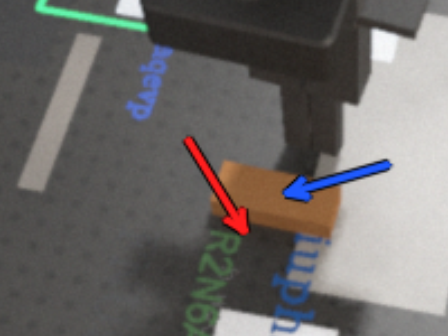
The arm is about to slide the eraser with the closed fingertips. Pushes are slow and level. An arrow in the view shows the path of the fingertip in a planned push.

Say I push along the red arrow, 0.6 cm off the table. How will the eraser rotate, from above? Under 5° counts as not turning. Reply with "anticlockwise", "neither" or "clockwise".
anticlockwise

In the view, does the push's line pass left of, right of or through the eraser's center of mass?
Left of it

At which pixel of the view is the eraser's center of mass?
(277, 199)
